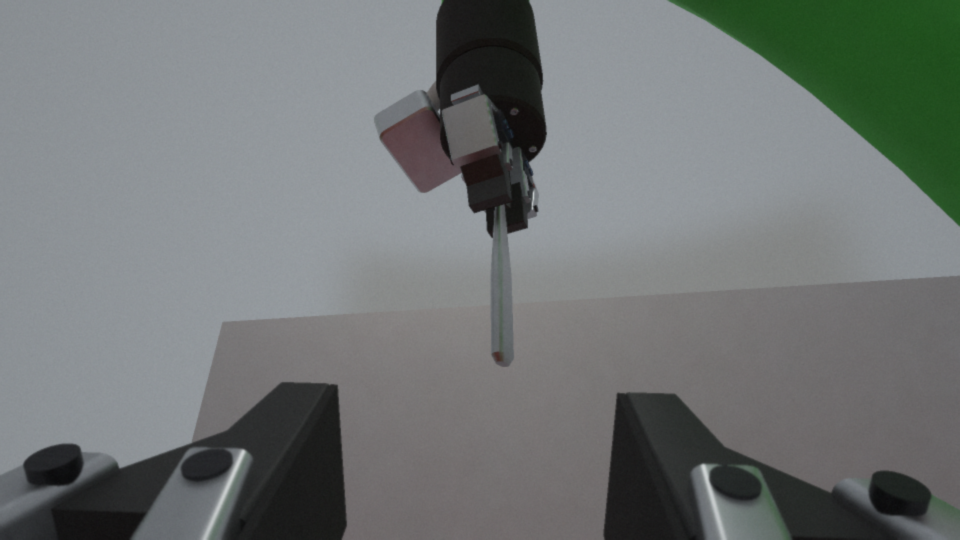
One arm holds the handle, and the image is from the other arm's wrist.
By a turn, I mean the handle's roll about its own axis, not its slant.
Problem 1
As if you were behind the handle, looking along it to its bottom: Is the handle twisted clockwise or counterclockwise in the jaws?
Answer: clockwise

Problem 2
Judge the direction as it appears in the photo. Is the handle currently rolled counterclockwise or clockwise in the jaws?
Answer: counterclockwise
